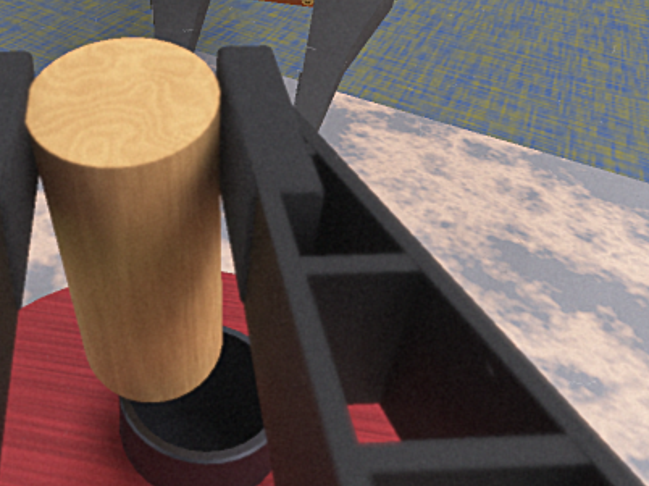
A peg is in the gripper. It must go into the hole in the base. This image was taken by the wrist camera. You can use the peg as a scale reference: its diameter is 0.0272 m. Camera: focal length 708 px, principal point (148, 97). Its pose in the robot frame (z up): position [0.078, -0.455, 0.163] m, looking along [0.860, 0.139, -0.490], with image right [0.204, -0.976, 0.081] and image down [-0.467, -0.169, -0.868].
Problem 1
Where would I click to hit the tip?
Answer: (153, 334)

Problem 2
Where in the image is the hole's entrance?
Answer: (202, 384)

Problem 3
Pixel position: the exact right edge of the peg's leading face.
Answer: (222, 334)

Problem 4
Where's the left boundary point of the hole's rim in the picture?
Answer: (128, 381)

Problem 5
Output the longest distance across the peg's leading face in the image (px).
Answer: 138 px

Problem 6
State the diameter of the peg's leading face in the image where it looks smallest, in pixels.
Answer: 125 px

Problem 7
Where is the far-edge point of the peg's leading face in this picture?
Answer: (154, 276)

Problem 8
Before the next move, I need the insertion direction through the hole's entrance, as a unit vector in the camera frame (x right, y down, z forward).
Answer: [0.01, 0.88, 0.48]

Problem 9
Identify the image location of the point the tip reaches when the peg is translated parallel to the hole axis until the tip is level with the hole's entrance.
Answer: (153, 346)

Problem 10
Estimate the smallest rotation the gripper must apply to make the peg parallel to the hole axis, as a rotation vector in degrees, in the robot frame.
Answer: [1, 13, -1]

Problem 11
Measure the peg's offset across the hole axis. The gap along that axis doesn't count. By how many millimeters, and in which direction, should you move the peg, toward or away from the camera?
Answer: 8.7 mm toward the camera

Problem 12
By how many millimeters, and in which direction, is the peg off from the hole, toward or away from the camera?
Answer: 8.7 mm away from the camera

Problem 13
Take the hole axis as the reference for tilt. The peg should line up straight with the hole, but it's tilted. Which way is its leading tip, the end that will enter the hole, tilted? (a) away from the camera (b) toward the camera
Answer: a

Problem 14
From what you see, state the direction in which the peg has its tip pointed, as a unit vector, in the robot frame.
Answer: [0.23, -0.11, -0.97]

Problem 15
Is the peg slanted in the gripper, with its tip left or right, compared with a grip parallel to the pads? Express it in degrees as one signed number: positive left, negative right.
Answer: -4.4

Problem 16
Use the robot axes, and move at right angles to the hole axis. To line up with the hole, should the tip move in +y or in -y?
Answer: -y

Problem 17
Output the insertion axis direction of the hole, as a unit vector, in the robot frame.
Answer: [0.00, -0.09, -1.00]

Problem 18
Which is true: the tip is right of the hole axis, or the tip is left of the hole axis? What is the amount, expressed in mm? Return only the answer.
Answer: left, 9.6 mm

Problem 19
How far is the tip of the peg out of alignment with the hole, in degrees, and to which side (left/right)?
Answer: 3.3 degrees, right

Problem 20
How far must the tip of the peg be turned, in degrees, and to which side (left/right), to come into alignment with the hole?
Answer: 3.3 degrees, left
